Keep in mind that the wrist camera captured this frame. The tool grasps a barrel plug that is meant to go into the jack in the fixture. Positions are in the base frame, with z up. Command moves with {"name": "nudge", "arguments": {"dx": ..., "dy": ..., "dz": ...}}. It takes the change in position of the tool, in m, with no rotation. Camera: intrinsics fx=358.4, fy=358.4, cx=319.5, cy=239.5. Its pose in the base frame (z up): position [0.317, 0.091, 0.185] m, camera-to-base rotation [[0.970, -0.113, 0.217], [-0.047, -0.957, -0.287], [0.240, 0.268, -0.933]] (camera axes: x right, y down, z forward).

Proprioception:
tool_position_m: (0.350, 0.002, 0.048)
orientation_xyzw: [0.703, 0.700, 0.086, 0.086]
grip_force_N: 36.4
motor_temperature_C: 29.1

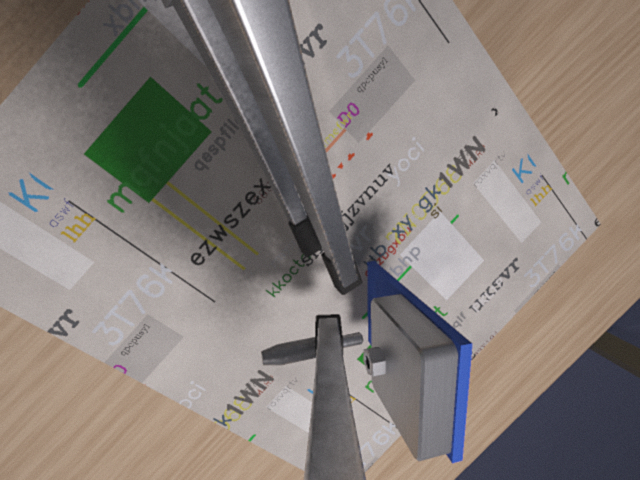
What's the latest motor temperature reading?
29.1 C
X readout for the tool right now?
0.350 m
